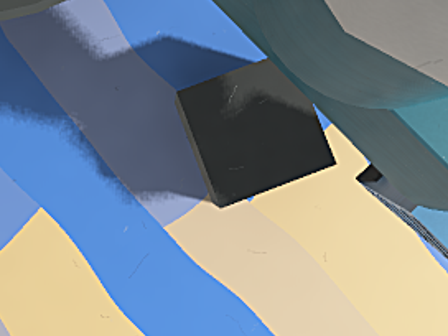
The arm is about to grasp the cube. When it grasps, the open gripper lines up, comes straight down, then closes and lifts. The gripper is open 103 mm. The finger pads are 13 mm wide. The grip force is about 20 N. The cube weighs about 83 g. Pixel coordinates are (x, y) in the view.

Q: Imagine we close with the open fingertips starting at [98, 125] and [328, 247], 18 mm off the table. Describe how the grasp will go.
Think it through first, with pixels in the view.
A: Way in: clear.
The fingers overlap it by 27 mm from their tips.
They only catch its edge, so the first finger pushes it aside.
Answer: A finger catches its edge, and pushes it aside.
